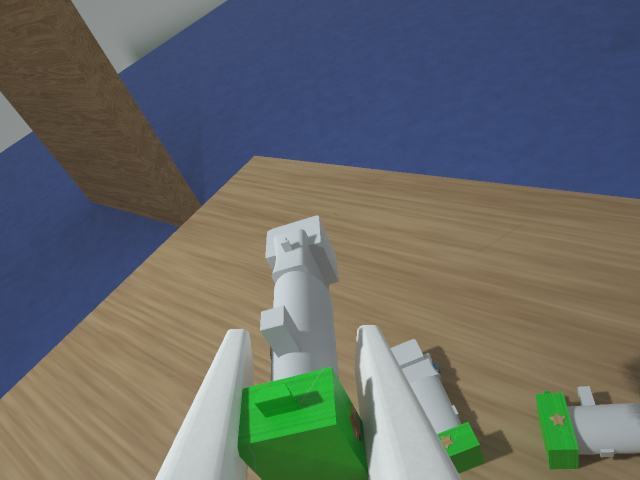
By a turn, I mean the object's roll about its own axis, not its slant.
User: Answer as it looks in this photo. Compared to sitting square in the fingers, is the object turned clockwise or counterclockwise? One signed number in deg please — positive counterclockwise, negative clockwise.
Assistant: 19.4
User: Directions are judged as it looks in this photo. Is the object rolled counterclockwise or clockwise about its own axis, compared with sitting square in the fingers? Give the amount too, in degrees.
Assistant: 19.4° counterclockwise
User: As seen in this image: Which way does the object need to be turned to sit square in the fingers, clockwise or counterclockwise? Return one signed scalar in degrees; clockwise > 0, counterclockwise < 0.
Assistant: 19.4
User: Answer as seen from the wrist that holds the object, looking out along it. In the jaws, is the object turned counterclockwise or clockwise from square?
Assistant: Counterclockwise
